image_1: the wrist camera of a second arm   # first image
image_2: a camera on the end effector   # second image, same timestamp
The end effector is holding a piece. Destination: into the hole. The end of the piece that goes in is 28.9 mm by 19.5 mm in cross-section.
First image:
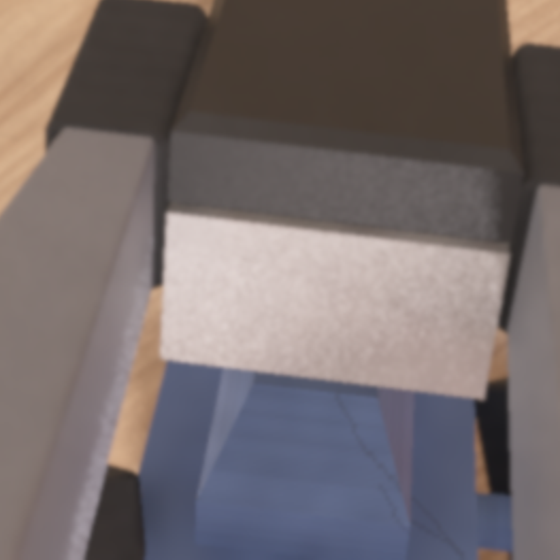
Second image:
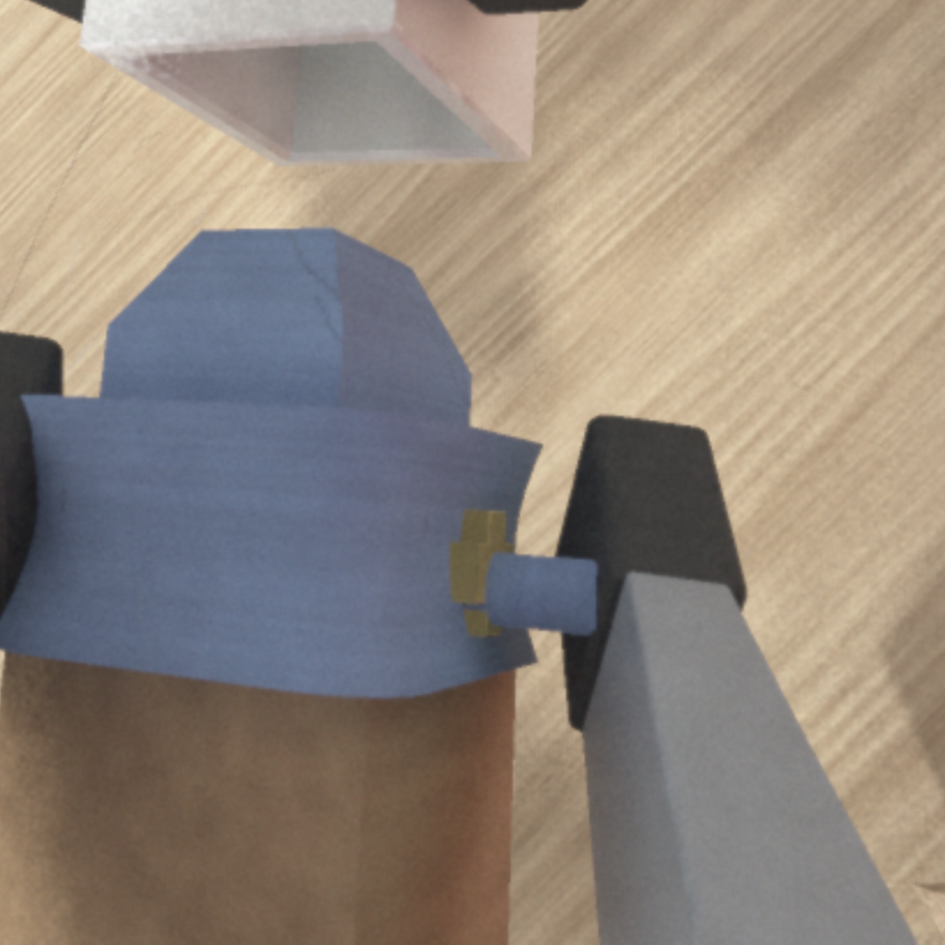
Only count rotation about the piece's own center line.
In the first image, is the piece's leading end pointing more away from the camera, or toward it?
toward
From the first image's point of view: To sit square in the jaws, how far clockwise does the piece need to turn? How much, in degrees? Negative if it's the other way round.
-25
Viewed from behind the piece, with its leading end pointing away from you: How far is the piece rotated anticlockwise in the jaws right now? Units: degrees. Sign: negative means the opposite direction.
25
